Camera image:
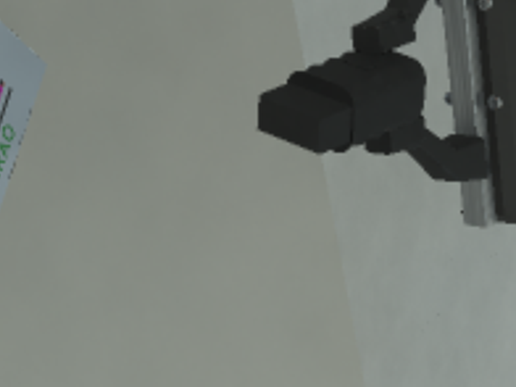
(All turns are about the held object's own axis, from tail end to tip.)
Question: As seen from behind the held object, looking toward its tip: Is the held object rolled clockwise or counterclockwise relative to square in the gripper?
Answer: counterclockwise
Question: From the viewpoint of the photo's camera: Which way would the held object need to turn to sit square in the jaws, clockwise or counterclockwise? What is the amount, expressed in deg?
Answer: 13.3° counterclockwise
